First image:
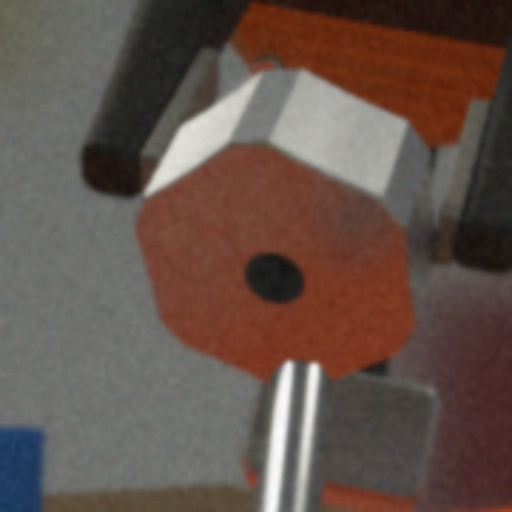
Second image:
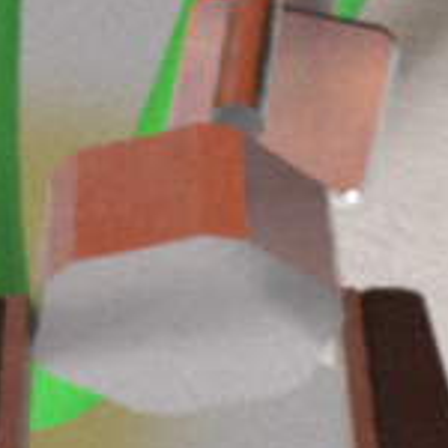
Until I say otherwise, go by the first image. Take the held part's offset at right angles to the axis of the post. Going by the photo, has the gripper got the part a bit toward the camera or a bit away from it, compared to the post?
A bit toward the camera, 0.6 mm.

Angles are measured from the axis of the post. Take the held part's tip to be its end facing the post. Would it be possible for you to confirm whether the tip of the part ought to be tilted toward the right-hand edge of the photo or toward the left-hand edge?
It ought to be tilted toward the right-hand edge.

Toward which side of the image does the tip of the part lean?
Left

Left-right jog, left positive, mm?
-3.8 mm

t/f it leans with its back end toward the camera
false

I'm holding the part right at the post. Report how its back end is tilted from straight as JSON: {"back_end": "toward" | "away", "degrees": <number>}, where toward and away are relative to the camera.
{"back_end": "away", "degrees": 3}

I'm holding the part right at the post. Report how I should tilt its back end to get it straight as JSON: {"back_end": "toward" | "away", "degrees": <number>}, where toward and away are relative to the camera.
{"back_end": "toward", "degrees": 3}
